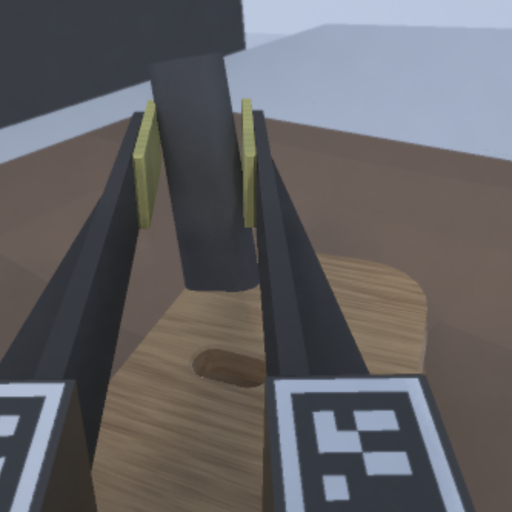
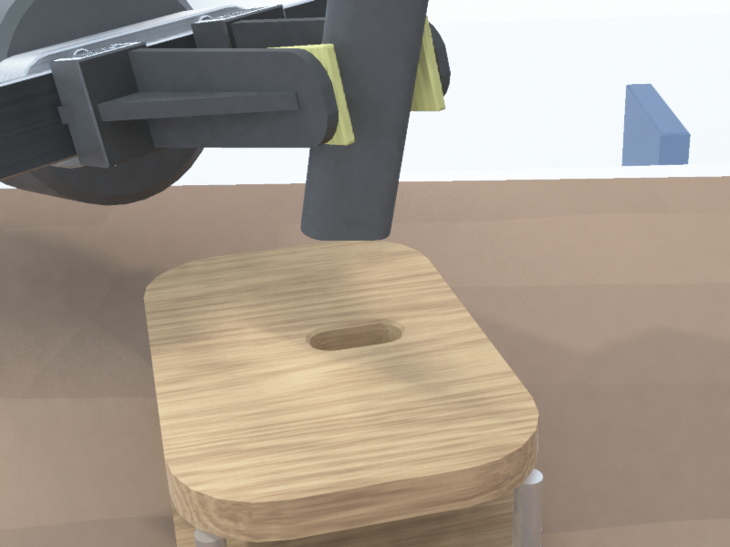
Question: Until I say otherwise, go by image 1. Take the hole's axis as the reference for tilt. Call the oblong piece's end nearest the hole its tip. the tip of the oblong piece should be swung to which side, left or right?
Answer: left

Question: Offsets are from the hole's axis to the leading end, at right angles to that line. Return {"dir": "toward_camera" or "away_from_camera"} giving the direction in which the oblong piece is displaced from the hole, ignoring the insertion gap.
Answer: {"dir": "toward_camera"}

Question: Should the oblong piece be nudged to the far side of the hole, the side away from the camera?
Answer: Yes

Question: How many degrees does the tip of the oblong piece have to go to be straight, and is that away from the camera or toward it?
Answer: 11.1°, away from the camera

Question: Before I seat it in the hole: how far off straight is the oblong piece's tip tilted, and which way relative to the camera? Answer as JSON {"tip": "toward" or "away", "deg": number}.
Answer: {"tip": "toward", "deg": 11.1}

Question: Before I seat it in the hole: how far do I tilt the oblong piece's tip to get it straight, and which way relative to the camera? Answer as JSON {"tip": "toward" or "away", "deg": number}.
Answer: {"tip": "away", "deg": 11.1}

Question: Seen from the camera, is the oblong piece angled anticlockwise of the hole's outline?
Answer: Yes

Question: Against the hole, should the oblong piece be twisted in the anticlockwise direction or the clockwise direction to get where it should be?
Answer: clockwise

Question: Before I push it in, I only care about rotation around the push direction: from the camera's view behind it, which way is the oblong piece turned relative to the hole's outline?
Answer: Counterclockwise

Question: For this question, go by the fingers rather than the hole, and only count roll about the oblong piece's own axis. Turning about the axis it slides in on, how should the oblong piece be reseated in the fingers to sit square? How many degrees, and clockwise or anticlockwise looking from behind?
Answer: 23.8 degrees anticlockwise
